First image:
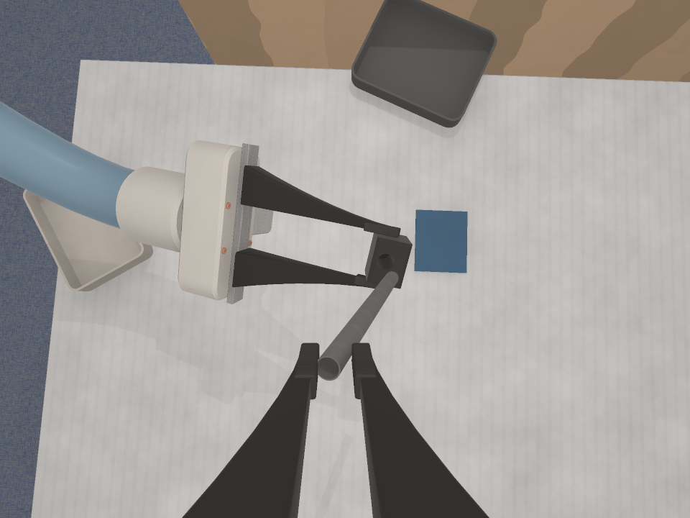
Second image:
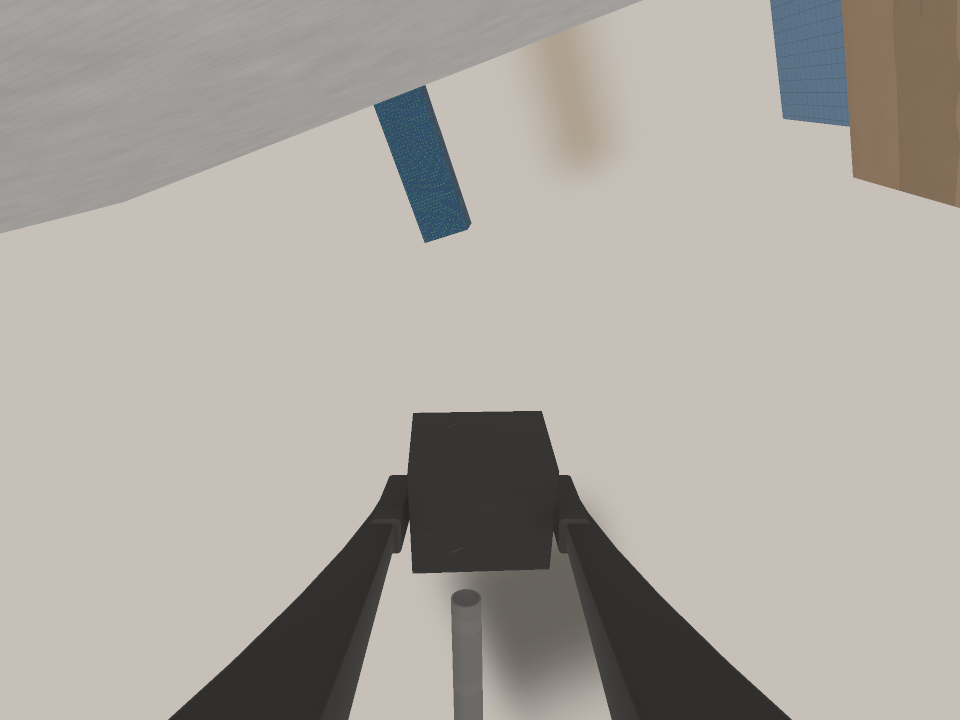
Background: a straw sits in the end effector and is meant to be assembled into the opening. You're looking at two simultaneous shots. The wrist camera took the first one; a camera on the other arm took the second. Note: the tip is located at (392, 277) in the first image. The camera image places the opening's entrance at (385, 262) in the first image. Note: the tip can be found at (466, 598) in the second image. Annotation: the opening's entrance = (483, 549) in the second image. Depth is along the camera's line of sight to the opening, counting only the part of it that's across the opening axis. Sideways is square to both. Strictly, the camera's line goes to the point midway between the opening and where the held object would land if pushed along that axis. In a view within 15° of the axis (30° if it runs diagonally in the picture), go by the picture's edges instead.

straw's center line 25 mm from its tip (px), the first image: (385, 287)
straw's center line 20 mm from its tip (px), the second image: (467, 661)
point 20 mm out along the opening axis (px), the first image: (388, 270)
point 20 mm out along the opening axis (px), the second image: (481, 604)

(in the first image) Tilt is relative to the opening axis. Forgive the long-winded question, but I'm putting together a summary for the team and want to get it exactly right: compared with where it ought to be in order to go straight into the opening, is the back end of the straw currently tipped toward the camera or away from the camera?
Toward

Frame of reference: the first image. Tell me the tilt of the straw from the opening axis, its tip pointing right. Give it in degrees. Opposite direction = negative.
13

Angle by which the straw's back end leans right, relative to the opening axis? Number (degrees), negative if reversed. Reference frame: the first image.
-13

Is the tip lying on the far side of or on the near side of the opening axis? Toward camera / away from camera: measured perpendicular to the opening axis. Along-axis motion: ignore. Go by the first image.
far side

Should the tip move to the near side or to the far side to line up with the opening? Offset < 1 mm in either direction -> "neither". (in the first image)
near side
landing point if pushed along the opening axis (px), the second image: (466, 540)
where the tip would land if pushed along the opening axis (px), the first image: (388, 268)
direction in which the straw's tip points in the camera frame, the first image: [0.26, -0.17, 0.95]
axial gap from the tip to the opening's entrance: 0.0211 m

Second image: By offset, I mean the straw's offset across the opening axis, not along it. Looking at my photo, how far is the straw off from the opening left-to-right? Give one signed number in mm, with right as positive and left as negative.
-4.3 mm

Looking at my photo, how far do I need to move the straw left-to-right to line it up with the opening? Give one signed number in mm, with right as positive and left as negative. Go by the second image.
+4.3 mm
